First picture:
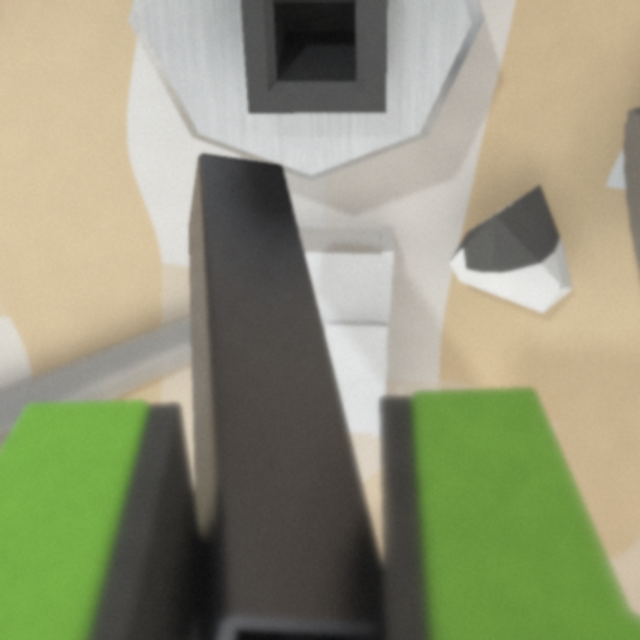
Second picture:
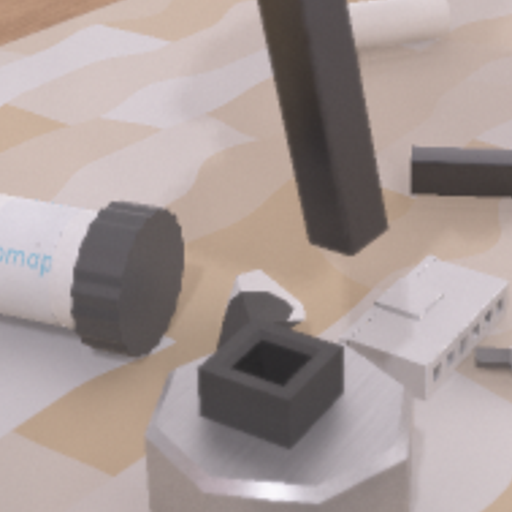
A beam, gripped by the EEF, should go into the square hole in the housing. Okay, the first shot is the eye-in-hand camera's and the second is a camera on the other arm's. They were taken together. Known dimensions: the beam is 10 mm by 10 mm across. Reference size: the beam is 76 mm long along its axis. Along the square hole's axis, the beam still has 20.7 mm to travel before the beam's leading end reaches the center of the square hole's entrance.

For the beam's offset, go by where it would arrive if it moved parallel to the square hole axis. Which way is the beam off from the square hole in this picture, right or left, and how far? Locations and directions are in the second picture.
Right, 13 mm
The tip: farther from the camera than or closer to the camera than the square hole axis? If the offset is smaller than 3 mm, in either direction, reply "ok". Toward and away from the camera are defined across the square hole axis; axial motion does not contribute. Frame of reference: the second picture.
farther
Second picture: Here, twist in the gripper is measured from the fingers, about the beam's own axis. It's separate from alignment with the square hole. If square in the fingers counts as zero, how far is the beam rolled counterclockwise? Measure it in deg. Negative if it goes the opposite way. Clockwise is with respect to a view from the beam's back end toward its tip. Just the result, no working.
-13.5
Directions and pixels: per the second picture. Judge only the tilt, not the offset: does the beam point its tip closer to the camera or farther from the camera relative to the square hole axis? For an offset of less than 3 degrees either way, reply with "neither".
neither
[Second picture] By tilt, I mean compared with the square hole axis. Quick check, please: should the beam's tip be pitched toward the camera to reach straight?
Yes
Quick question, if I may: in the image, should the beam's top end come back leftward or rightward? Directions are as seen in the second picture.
It should come back 10.1° rightward.
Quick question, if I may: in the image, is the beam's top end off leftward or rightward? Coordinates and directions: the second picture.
It is off 10.1° leftward.
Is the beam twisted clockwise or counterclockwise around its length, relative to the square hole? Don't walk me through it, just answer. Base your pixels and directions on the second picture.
clockwise
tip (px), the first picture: [235, 199]
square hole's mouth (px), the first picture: [315, 45]
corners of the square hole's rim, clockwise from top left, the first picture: [272, 4], [356, 4], [356, 84], [276, 85]
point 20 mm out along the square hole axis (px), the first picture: [310, 109]
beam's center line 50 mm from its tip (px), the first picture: [265, 432]
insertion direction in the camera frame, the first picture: [-0.01, -0.59, 0.81]
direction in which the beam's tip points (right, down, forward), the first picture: [-0.15, -0.49, 0.86]
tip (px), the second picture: [348, 235]
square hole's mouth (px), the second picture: [271, 356]
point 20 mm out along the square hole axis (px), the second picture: [268, 253]
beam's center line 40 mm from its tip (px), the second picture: [304, 12]
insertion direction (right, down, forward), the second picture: [0.03, 0.91, 0.42]
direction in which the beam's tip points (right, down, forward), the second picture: [0.20, 0.88, 0.43]
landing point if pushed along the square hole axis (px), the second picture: [347, 341]
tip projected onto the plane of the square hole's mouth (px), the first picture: [249, 125]
